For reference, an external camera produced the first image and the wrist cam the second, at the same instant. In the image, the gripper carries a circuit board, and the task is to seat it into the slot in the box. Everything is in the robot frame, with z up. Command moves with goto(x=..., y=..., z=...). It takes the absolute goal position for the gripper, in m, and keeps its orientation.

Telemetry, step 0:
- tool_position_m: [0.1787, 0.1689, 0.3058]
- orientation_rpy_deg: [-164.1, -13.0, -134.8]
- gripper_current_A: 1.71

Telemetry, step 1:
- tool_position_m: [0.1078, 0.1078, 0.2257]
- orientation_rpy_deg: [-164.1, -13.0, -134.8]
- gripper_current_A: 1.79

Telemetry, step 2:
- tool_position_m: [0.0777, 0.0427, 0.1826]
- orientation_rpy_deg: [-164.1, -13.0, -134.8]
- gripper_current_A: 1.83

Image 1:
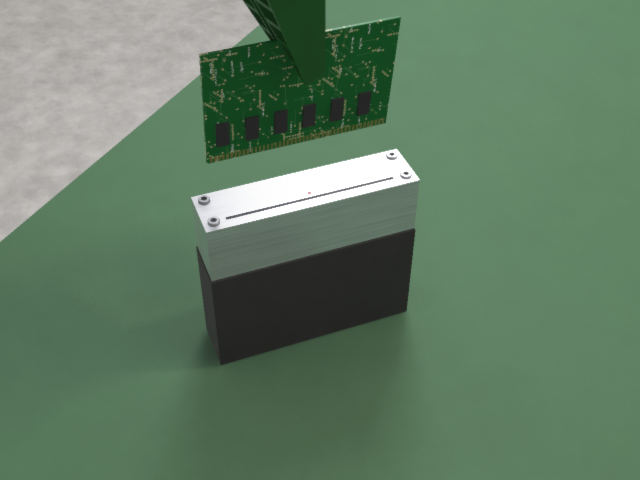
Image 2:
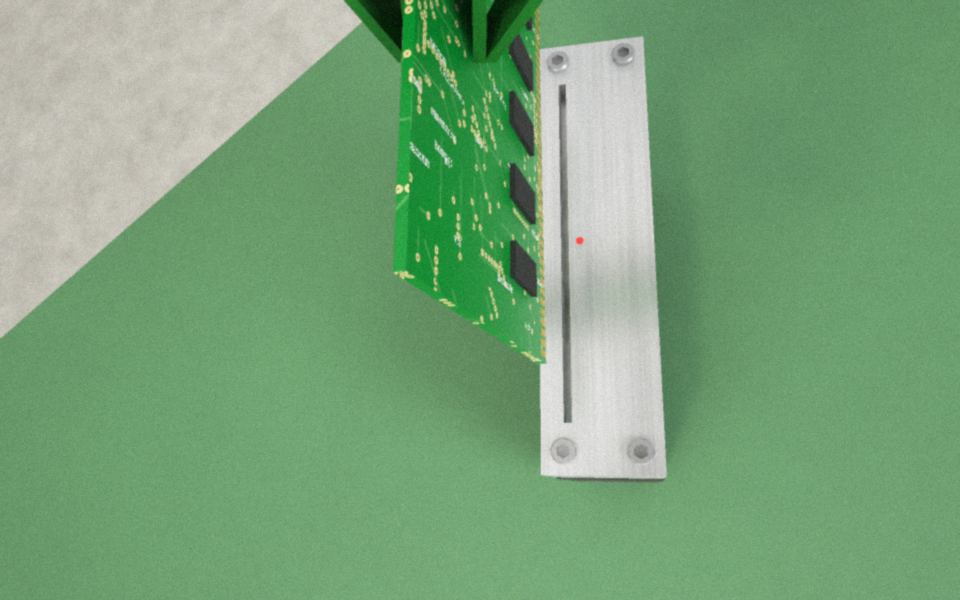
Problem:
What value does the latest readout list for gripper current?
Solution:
1.83 A
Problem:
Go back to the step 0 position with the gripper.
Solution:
goto(x=0.1787, y=0.1689, z=0.3058)
